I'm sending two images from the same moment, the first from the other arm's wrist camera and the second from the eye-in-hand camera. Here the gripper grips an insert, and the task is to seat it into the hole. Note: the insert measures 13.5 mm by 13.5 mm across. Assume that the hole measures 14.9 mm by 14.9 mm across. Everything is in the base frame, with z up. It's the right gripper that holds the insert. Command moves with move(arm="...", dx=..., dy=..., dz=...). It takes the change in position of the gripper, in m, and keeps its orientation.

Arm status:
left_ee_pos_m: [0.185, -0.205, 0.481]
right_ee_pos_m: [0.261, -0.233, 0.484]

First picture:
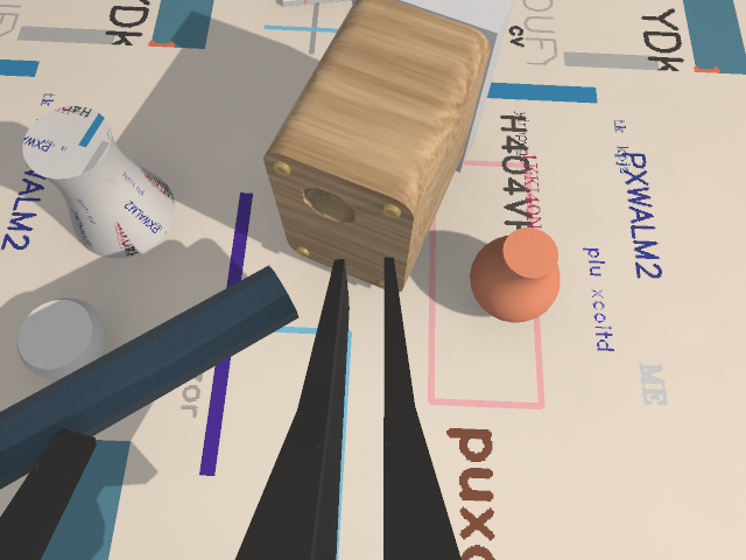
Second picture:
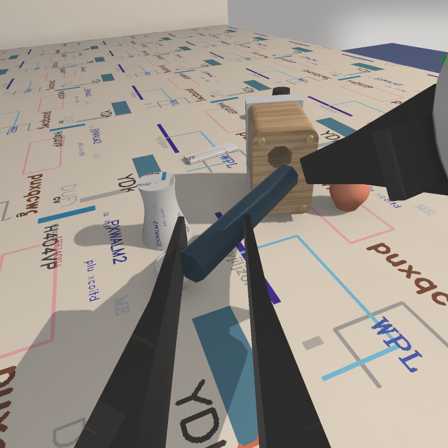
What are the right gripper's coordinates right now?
[0.261, -0.233, 0.484]
